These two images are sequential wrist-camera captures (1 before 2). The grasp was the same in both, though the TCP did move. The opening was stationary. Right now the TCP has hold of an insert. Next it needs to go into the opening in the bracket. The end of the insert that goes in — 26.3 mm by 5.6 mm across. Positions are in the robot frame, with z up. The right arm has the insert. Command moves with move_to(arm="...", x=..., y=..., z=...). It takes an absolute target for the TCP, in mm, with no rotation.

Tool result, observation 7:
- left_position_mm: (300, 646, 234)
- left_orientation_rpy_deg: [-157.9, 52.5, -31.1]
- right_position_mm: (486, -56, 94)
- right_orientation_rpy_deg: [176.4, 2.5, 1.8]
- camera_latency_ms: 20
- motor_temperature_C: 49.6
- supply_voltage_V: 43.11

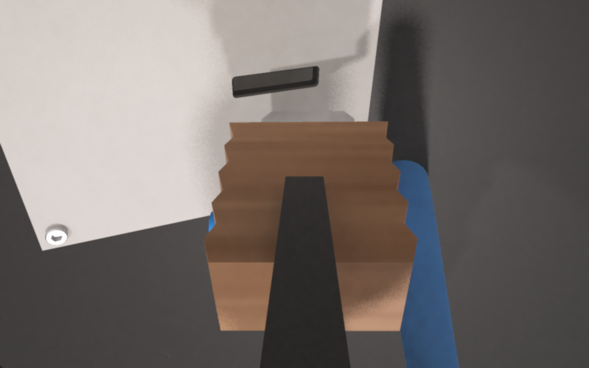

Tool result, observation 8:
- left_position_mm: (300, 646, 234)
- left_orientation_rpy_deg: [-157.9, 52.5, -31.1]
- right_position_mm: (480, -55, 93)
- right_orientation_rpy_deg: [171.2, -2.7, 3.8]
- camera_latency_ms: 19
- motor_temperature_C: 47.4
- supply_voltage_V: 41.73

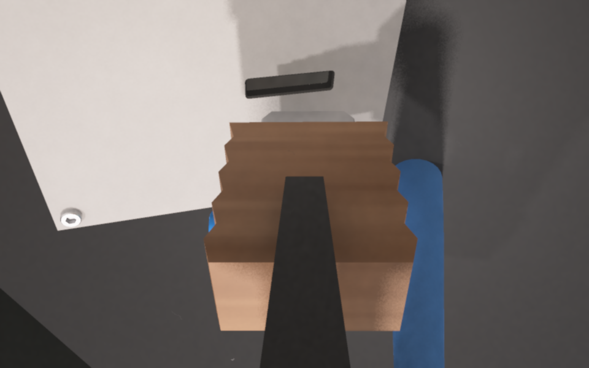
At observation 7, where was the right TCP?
(486, -56, 94)
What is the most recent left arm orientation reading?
[-157.9, 52.5, -31.1]
